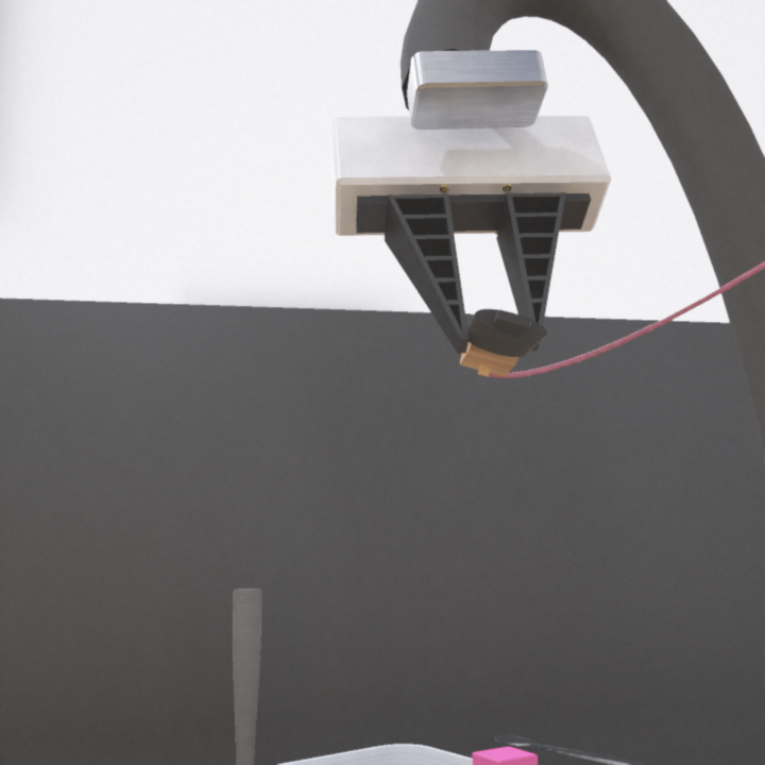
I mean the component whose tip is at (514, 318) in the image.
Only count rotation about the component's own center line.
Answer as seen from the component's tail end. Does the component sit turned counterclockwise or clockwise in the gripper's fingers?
Counterclockwise
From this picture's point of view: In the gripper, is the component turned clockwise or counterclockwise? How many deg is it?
Clockwise, 17°
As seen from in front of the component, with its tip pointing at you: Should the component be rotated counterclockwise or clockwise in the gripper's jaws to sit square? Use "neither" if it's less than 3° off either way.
Counterclockwise
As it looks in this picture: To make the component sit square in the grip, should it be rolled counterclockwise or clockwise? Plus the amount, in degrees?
Counterclockwise, 17°
